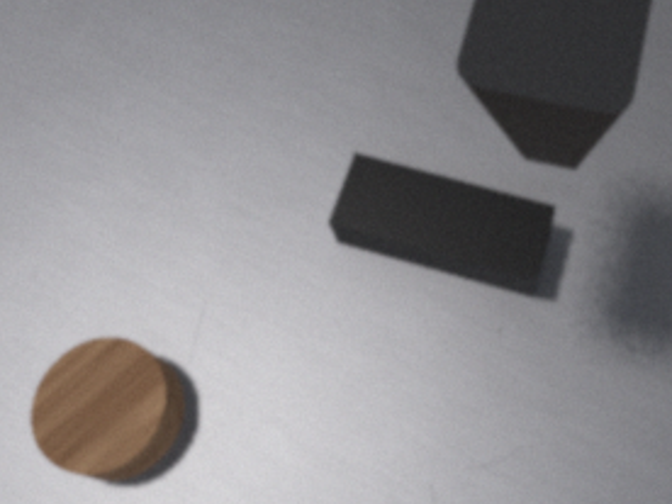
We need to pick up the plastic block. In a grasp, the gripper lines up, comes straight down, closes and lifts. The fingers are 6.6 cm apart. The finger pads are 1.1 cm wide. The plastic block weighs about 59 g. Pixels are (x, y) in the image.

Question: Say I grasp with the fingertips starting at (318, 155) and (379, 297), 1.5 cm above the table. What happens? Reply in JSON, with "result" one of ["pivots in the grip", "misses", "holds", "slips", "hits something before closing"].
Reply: {"result": "slips"}
